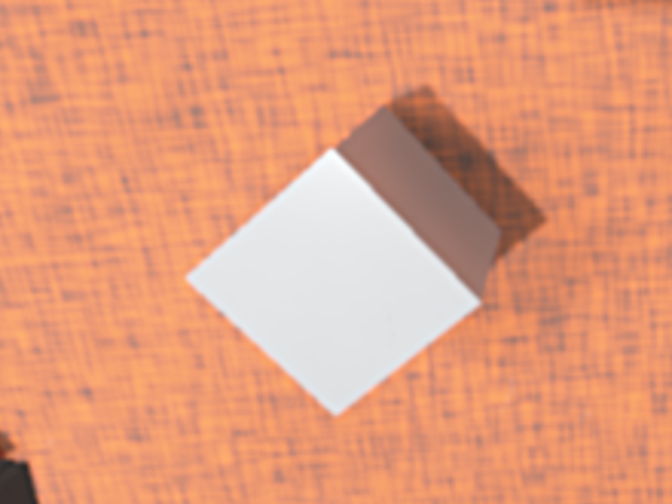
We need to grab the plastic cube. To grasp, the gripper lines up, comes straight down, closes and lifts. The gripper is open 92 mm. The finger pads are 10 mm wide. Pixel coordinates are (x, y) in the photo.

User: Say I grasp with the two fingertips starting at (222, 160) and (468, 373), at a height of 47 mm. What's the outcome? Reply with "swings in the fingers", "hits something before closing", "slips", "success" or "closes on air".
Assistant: success
